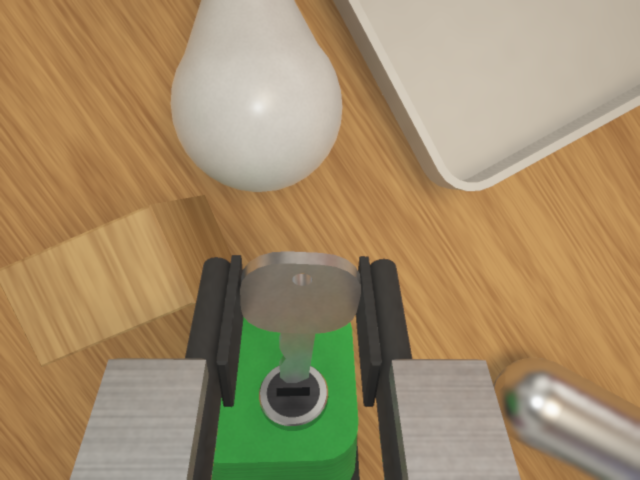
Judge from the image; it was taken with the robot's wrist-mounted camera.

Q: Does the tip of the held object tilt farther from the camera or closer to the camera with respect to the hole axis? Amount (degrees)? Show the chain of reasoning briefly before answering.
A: Tip at [291, 379]
50 mm back along its center line: [303, 258]
If it were straight, that would be at [276, 257]
The difference has a component of 3.8 px closer to the camera
At about 3.89 px/mm, that's 3.8 / 3.89 = 1.0 mm
Its tail end leans asin(1.0 / 50) = 1° that way, so its tip points farther from the camera
Final answer: farther, 1 degree
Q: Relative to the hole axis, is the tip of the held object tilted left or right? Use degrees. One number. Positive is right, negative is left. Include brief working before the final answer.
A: Tip at [291, 379]
50 mm back along its center line: [303, 258]
If it were straight, that would be at [276, 257]
The difference has a component of 27.2 px right
At about 5.1 px/mm, that's 27.2 / 5.1 = 5.3 mm
Its tail end leans asin(5.3 / 50) = 6° that way, so its tip points left
Final answer: -6
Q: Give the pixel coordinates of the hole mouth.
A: [293, 391]
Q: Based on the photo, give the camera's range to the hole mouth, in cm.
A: 15.5 cm
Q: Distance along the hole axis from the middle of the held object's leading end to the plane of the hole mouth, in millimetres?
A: 7.5 mm
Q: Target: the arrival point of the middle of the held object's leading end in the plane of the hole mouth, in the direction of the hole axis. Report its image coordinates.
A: [292, 392]
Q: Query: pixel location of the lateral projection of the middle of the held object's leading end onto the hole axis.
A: [291, 378]
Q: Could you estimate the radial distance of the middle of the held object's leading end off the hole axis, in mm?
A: 0.2 mm
